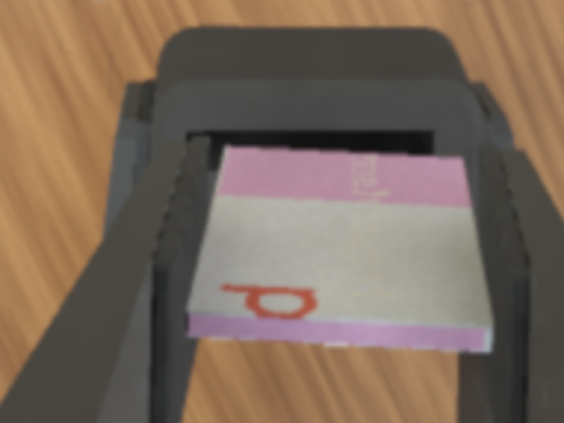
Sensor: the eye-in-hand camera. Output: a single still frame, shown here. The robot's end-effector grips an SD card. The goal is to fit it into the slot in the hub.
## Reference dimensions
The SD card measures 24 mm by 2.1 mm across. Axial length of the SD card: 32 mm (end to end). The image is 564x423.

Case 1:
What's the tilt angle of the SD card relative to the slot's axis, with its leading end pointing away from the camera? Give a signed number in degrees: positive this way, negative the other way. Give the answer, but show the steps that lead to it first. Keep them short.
If it were straight, the SD card would be seen about 27° from end-on
It's seen about 23° from end-on
Its rear end leans 27 - 23 = 4° closer to the camera, so its leading end points farther from the camera
=> 4
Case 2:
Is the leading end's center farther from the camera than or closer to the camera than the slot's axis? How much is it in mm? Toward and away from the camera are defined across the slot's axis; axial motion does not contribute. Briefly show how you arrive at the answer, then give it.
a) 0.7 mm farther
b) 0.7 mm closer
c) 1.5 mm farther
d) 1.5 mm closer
Leading end at (343, 162), slot at (310, 150)
Gap along the axis ≈ 5.3 mm
Pushed straight in, it lands at (338, 137)
Its miss has a component of 6.6 px closer to the camera
Scale that way ≈ 9.1 px/mm
Offset = 6.6 / 9.1 = 0.7 mm
=> b
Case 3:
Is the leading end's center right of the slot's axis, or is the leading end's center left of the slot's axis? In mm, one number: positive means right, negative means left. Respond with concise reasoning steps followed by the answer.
Leading end at (343, 162), slot at (310, 150)
Gap along the axis ≈ 5.3 mm
Pushed straight in, it lands at (338, 137)
Its miss has a component of 29.8 px right
Scale that way ≈ 9.53 px/mm
Offset = 29.8 / 9.53 = 3.1 mm
=> 3.1
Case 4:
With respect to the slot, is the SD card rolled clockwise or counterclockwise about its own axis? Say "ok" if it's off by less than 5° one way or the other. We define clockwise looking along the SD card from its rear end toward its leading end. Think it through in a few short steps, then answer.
Across its leading end, its midline runs from (225, 156) to (461, 168)
Matched to the slot, that would run from (225, 157) to (461, 167)
So it's rolled about 1° clockwise
=> ok
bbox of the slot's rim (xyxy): [184, 129, 434, 171]
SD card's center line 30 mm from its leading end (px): (340, 319)
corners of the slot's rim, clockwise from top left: (185, 130), (434, 129), (433, 169), (184, 171)
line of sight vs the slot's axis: 27°
